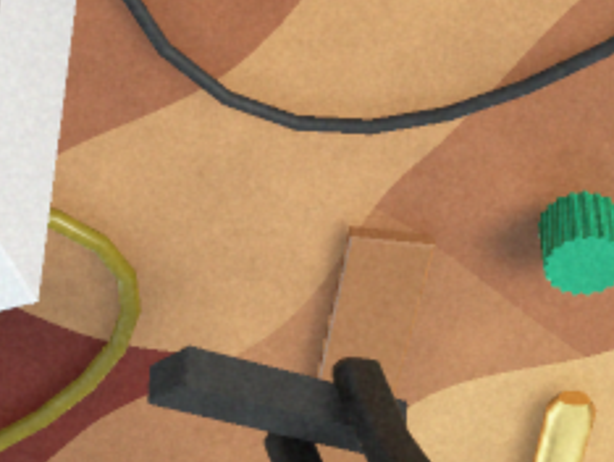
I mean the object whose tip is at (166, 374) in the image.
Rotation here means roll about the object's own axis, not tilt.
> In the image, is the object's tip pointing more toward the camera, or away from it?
Toward

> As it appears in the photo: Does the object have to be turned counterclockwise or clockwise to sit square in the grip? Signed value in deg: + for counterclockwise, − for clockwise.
23

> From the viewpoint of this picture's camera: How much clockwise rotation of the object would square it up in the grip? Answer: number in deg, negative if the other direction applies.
-23
